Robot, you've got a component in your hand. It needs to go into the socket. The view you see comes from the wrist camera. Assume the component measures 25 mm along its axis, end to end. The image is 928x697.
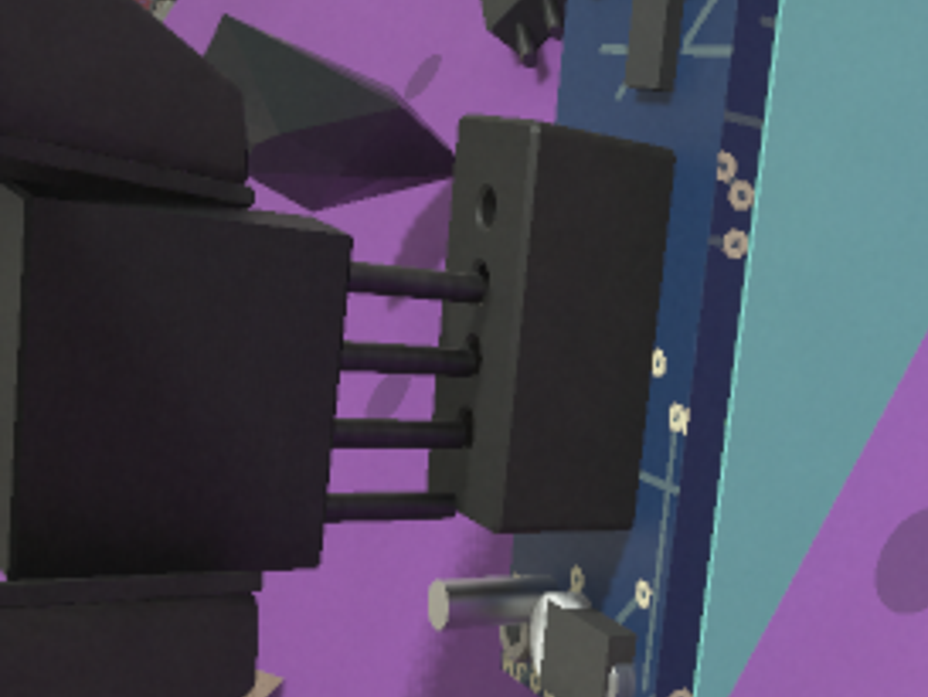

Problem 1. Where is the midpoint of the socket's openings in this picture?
(475, 320)
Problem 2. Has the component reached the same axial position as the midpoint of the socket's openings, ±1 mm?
Yes
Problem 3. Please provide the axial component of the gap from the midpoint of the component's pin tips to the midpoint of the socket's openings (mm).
0.6 mm
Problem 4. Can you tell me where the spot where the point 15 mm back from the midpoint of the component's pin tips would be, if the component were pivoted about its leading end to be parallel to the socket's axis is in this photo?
(207, 385)
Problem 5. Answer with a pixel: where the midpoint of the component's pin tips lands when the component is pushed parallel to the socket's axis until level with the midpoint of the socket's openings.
(472, 399)
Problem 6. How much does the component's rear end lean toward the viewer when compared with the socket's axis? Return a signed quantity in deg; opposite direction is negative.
2
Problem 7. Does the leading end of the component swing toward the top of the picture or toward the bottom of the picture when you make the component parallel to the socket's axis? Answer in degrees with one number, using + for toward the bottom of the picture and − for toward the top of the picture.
1
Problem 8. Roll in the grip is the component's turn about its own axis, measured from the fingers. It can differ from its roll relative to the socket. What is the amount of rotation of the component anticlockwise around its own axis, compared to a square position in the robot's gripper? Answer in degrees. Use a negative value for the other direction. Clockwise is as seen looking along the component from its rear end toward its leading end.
-19
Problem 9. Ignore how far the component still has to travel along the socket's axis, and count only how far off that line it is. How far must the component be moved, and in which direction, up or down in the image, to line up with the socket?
5.4 mm up
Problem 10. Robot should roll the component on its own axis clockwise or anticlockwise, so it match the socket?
anticlockwise
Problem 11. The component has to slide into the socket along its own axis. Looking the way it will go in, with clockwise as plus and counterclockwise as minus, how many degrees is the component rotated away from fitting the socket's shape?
+5°
